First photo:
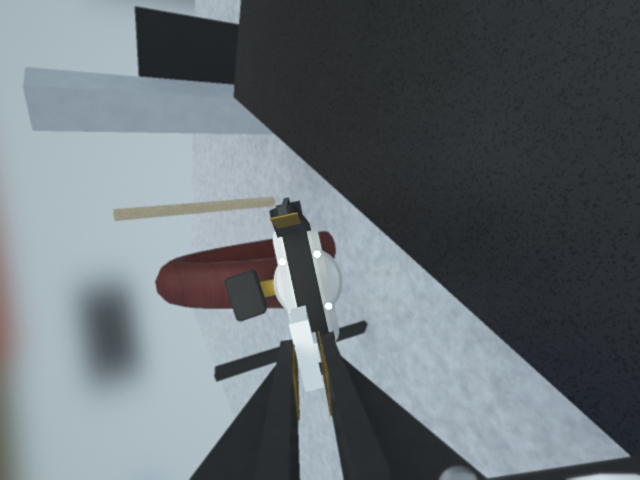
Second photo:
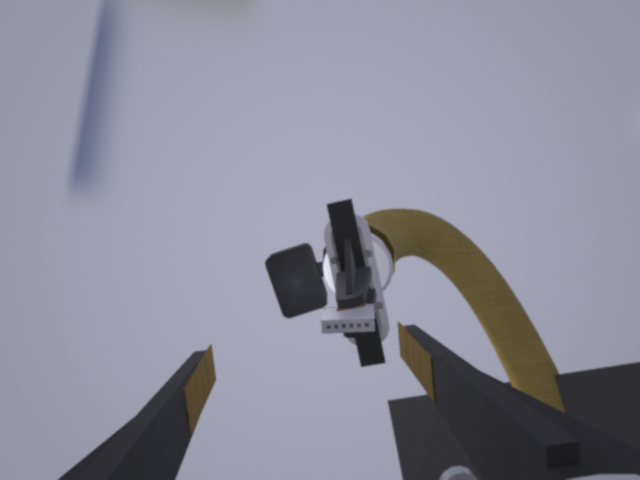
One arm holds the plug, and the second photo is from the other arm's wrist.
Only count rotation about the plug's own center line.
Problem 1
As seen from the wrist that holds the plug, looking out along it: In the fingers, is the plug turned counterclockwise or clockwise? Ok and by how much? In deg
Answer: 7° counterclockwise

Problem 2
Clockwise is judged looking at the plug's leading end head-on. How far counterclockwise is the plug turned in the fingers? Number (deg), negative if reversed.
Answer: -7

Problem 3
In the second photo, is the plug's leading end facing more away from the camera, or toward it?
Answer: Toward
